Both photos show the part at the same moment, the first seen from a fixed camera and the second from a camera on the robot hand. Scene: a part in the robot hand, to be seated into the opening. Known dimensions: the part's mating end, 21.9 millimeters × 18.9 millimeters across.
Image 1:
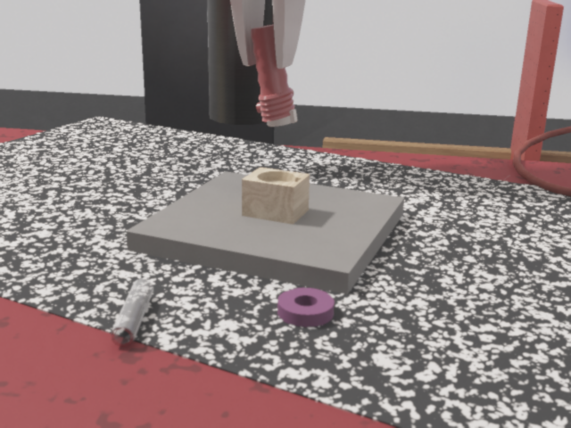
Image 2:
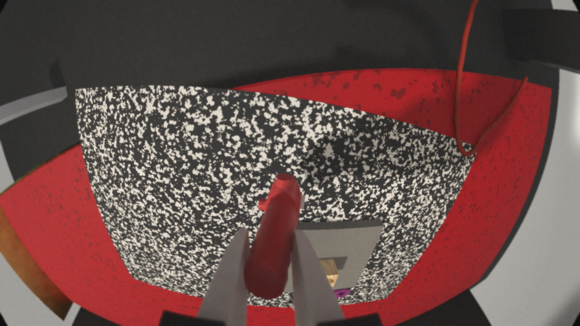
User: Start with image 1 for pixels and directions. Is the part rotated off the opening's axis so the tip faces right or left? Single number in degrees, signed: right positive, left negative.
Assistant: 10.2
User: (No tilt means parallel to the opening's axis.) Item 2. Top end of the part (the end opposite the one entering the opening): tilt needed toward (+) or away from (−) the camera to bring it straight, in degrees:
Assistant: 3.7°
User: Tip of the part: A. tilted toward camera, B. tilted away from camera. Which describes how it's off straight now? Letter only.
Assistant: A
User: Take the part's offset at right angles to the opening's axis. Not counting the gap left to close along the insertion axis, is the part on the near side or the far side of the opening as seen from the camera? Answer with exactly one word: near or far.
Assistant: far
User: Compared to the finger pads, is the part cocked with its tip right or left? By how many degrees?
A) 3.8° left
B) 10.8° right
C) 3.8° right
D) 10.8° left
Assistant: B
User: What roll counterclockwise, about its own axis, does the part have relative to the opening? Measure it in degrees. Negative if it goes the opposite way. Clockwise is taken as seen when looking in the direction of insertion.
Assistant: 0.0
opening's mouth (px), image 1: [276, 176]
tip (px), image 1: [280, 123]
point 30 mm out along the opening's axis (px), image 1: [277, 124]
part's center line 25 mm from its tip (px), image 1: [274, 89]
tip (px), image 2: [286, 195]
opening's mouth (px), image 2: [321, 282]
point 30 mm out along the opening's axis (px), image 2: [326, 306]
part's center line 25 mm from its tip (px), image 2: [280, 219]
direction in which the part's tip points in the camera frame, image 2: [0.12, -0.40, 0.91]
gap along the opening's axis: 1.8 mm
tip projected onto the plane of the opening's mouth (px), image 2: [286, 194]
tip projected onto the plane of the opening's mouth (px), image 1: [280, 126]
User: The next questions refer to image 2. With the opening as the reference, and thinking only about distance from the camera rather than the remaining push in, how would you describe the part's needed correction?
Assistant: Further from the camera
